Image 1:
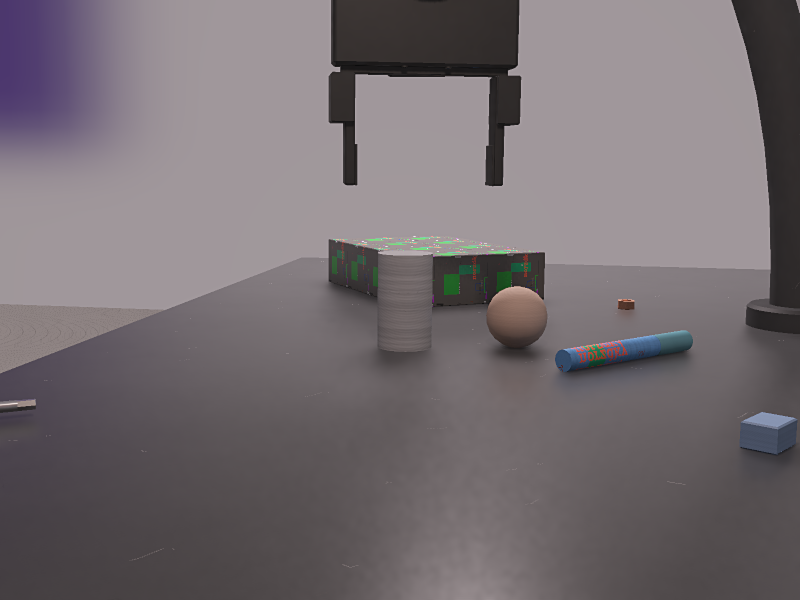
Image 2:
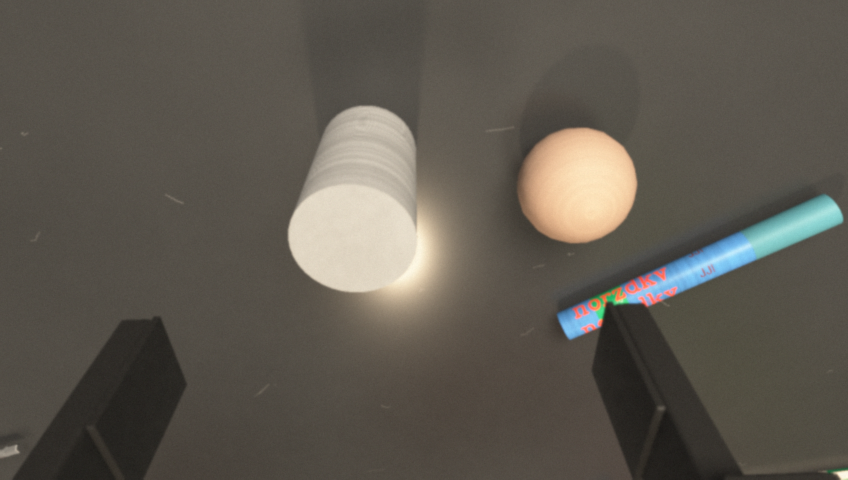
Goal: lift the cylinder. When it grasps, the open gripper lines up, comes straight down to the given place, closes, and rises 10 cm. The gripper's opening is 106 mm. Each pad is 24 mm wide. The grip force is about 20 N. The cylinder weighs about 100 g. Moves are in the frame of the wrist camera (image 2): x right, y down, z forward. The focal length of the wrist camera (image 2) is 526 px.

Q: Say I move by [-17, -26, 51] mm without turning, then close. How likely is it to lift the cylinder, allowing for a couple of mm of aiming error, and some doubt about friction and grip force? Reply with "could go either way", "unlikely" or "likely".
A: likely

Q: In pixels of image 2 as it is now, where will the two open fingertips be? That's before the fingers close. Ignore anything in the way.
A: [196, 246] and [501, 236]

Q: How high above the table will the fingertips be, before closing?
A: 72 mm

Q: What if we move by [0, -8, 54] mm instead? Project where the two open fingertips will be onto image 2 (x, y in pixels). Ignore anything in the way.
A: [247, 296] and [546, 286]

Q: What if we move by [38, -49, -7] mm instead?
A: [321, 151] and [766, 136]

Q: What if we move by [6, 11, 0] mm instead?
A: [199, 394] and [621, 379]

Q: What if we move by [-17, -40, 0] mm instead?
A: [105, 192] and [528, 178]

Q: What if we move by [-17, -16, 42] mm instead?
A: [183, 275] and [504, 265]

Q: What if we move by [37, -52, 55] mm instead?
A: [354, 170] and [651, 161]

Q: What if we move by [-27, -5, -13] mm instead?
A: [31, 342] and [498, 326]
